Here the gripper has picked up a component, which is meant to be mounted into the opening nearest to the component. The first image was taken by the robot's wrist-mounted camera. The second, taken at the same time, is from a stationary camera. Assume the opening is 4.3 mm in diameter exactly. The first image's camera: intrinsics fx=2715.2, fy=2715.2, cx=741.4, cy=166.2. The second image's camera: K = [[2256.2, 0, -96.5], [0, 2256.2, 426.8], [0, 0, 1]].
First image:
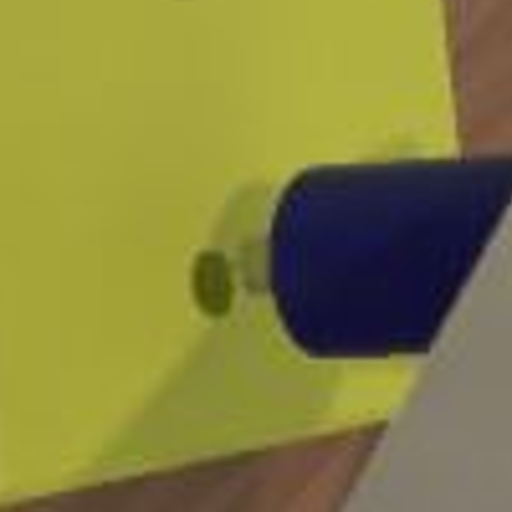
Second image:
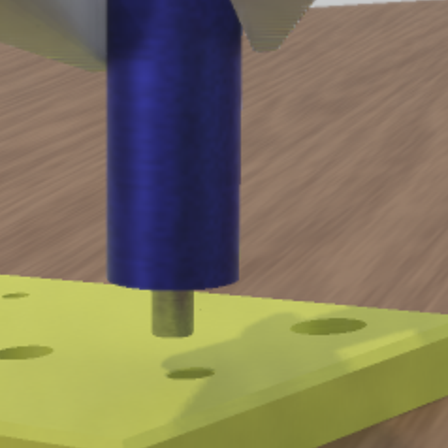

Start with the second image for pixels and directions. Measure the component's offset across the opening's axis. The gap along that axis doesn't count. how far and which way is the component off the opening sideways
1 mm left
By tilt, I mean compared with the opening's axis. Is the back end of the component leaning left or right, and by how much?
Right, 4°
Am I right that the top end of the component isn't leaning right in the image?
No
